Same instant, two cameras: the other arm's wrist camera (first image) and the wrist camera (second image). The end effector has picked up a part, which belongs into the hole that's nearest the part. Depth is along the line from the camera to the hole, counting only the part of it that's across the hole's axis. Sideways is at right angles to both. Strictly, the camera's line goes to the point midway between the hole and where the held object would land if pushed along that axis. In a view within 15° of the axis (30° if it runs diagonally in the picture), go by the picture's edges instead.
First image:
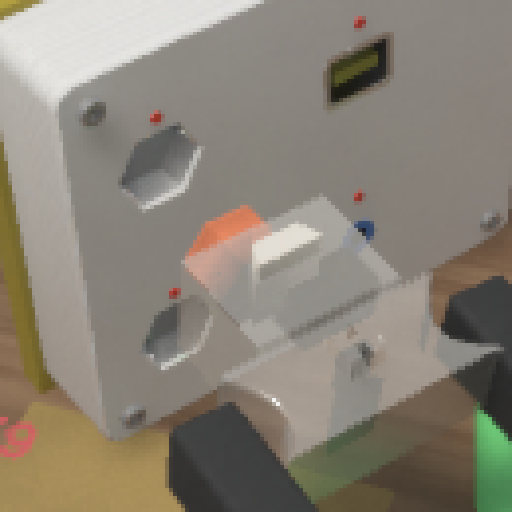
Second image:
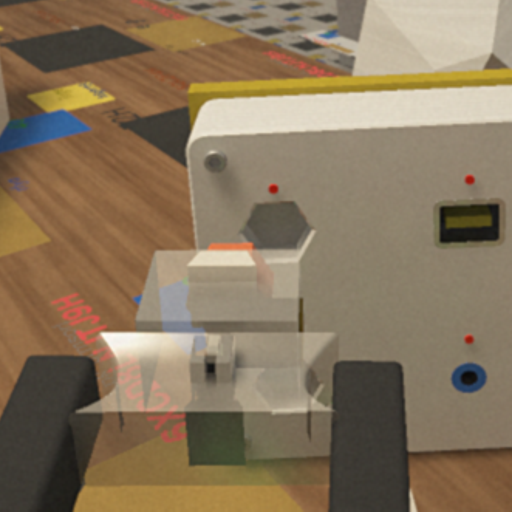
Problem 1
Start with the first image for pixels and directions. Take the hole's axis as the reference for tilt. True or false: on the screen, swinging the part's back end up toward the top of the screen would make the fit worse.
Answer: False
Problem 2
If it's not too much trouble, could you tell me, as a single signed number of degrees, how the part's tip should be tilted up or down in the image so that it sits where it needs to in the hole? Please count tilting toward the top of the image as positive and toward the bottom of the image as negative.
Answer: -4°
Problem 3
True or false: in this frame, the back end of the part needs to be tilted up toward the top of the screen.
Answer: True
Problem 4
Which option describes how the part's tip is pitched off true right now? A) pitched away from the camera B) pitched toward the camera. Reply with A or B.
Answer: B
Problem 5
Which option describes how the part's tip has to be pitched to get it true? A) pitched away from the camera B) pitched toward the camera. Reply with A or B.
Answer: A
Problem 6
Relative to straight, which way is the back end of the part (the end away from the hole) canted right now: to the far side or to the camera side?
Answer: Far side
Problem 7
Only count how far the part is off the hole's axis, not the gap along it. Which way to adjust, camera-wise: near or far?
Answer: Far.
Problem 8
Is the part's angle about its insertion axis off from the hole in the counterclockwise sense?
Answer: No.
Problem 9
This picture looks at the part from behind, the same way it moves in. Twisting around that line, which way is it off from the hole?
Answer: Clockwise.
